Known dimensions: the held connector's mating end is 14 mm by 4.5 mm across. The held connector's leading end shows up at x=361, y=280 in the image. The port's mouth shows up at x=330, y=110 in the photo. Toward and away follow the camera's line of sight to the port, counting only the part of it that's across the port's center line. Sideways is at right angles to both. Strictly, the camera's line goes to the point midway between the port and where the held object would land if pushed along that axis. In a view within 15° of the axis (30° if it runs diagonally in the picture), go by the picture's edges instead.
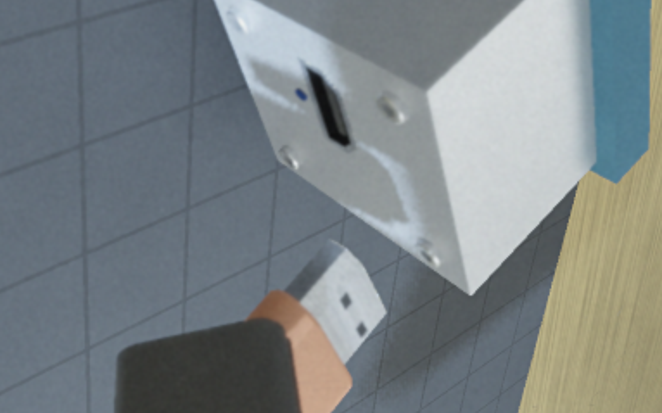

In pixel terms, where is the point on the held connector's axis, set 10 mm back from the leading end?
x=309, y=342
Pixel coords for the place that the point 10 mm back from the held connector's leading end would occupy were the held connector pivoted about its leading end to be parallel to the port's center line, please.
x=304, y=337
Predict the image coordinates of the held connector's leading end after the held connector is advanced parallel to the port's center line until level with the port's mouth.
x=429, y=212
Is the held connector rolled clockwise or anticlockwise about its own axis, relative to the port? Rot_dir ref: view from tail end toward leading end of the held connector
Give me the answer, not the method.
Anticlockwise
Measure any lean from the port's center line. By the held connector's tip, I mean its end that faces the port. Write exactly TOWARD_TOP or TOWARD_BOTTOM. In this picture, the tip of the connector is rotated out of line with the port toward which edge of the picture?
TOWARD_TOP
